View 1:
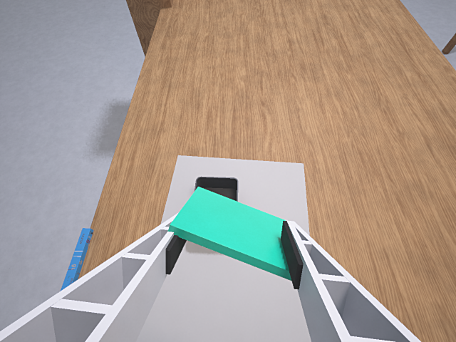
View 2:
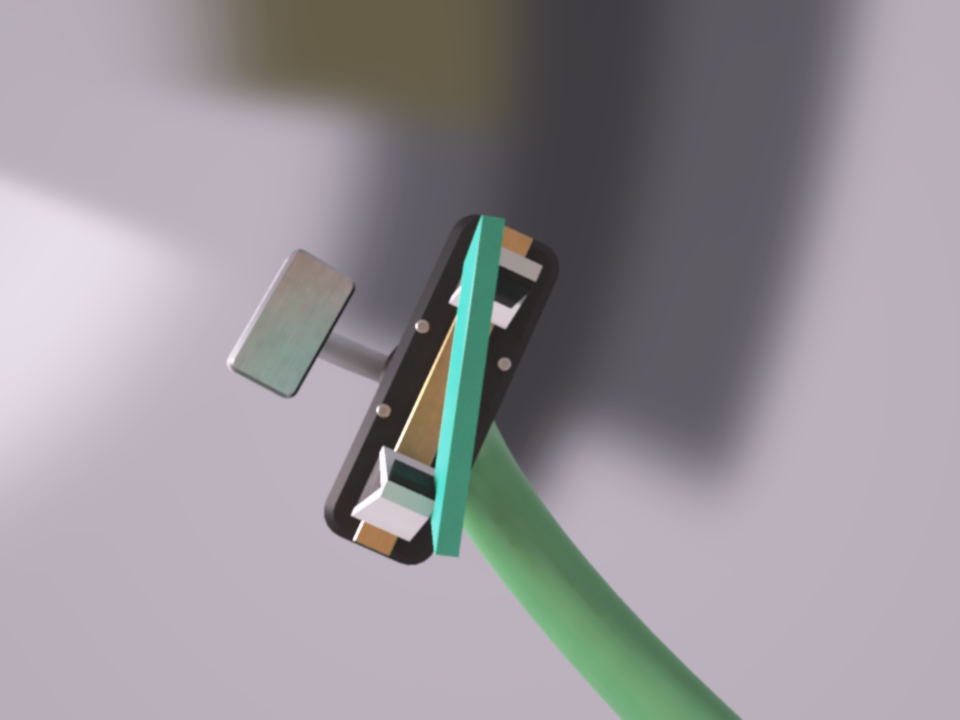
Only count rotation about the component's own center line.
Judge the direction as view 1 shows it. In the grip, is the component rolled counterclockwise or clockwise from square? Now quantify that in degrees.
17 degrees clockwise
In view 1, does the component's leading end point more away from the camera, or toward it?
Away
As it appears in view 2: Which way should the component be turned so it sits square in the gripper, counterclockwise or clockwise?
Clockwise
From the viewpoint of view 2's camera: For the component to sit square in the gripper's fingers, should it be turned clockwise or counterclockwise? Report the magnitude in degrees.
17 degrees clockwise
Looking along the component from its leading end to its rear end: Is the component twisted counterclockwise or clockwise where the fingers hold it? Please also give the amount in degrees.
17 degrees counterclockwise
